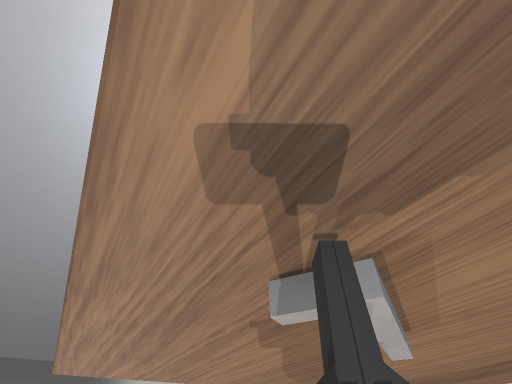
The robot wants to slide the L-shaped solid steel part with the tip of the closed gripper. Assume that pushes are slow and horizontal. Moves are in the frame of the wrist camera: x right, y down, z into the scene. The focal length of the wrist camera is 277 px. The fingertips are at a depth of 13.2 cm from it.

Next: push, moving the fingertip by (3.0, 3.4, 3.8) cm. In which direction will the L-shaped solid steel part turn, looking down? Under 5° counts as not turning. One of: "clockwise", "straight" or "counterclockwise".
straight
